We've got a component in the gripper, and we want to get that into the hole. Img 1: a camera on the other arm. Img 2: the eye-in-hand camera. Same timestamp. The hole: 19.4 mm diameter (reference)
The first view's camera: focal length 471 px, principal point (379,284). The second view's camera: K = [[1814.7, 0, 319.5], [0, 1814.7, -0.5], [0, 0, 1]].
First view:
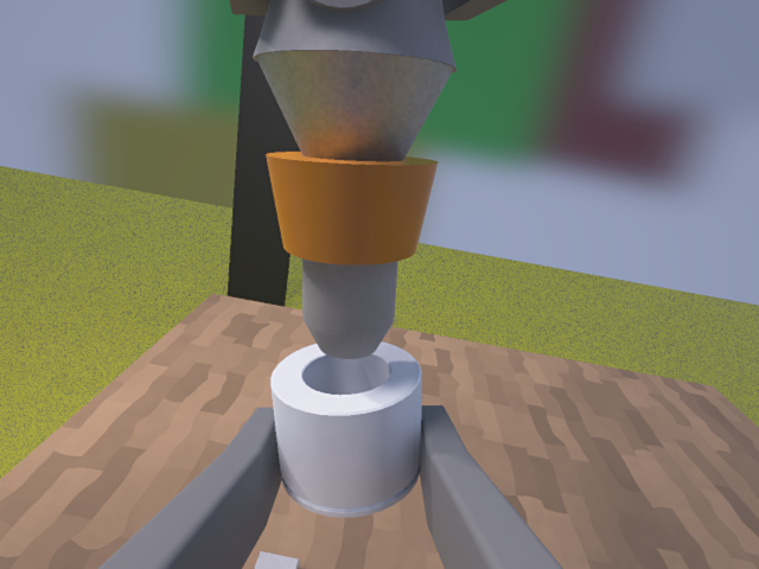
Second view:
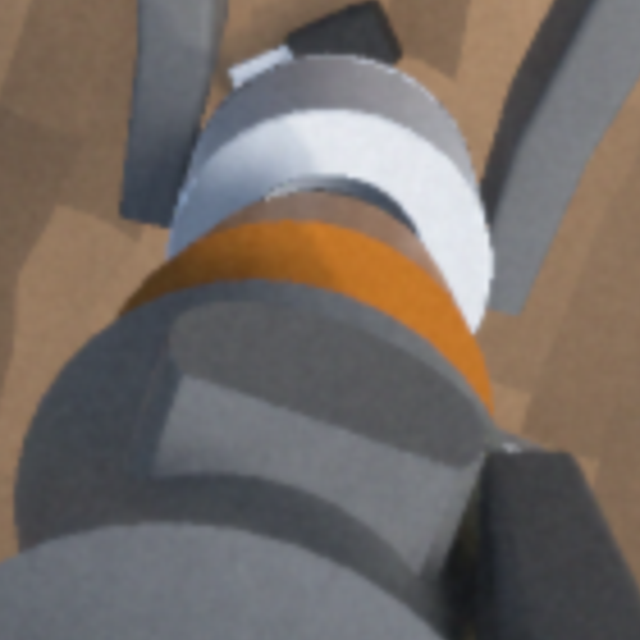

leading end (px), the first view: (348,345)
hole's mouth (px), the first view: (346,370)
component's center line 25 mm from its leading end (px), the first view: (351,227)
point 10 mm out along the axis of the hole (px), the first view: (344,328)
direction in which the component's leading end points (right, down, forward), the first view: [-0.05, 0.95, 0.31]
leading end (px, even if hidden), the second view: (327,261)
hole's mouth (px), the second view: (328,268)
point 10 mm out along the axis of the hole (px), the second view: (327,303)
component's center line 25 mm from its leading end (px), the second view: (303,360)
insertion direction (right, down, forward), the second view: [0.02, -0.20, 0.98]
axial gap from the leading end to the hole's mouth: 7.6 mm
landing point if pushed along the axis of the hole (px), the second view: (328,235)
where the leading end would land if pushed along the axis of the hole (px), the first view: (349,378)
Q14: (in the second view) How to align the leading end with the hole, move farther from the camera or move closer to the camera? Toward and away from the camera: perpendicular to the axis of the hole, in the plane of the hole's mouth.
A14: farther
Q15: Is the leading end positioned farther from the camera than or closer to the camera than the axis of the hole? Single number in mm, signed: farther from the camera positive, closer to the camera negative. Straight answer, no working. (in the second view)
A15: -3.5
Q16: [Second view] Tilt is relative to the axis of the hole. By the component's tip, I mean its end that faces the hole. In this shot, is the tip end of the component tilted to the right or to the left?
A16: It's tilted to the right.
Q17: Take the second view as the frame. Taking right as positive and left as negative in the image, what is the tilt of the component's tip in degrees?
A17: 4°
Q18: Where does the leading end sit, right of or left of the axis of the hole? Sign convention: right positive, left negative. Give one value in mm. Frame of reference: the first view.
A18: 0.5
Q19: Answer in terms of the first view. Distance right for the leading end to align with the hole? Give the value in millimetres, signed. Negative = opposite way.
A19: -0.5
